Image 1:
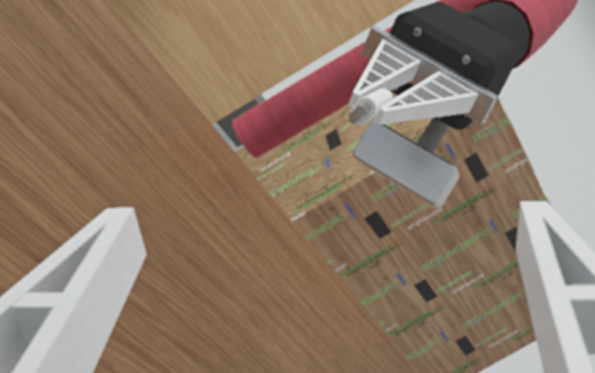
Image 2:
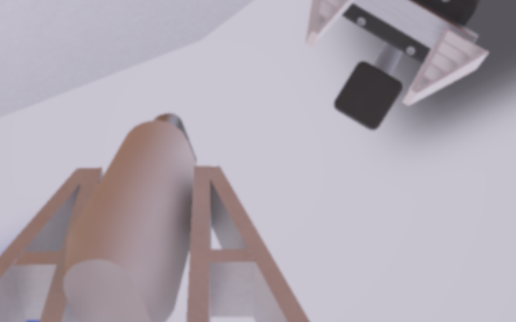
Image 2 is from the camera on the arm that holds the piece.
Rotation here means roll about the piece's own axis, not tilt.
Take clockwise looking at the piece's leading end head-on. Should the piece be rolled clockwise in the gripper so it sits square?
No
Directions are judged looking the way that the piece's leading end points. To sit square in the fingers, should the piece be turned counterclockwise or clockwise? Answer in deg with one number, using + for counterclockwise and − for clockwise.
-18
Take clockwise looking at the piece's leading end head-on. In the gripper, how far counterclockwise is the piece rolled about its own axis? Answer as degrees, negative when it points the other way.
-18
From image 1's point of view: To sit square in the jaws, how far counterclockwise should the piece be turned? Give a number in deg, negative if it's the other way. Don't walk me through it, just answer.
18
